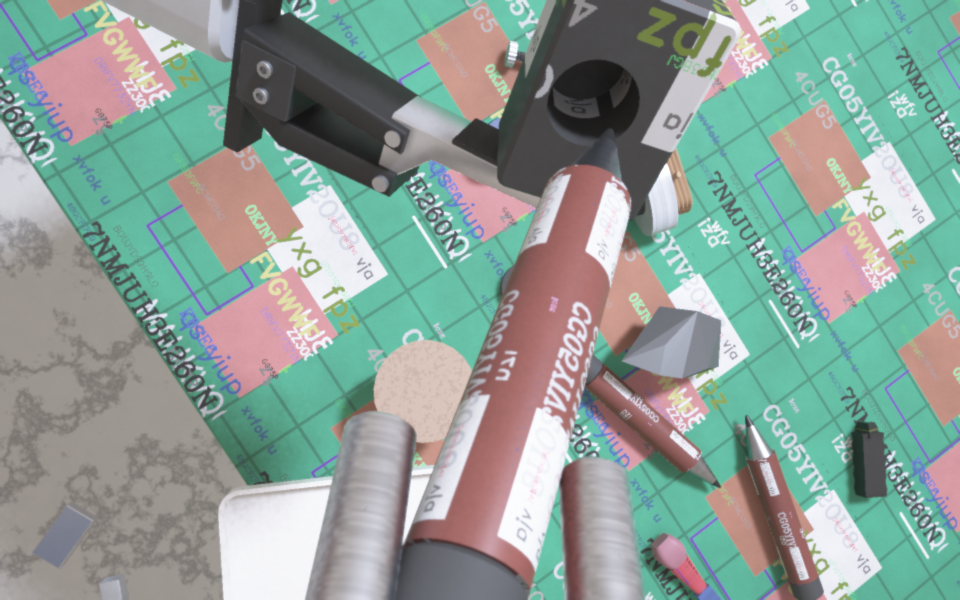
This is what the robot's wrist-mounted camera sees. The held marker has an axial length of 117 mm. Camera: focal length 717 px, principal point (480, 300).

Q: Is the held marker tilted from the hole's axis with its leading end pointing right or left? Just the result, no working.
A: right
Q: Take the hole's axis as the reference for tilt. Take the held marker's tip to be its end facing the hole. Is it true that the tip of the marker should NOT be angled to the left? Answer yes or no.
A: no
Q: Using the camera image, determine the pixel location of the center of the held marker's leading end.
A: (609, 131)
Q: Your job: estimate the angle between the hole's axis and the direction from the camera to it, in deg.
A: 26°
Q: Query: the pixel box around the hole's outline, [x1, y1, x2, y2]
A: [547, 59, 639, 145]
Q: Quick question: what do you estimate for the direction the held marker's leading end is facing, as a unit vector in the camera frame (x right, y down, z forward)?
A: [0.30, -0.71, 0.64]
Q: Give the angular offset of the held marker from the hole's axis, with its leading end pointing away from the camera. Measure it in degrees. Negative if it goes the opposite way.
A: -3
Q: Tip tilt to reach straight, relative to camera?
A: 3° away from the camera.
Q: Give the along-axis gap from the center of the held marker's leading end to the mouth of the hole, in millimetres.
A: 5.3 mm
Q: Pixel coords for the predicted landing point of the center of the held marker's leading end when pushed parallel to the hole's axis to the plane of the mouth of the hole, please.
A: (607, 120)
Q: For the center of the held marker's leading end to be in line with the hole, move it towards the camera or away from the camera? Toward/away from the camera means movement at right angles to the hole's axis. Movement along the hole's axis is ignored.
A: towards
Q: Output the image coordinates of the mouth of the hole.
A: (593, 104)
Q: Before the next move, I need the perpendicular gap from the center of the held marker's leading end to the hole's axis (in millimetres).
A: 5.5 mm
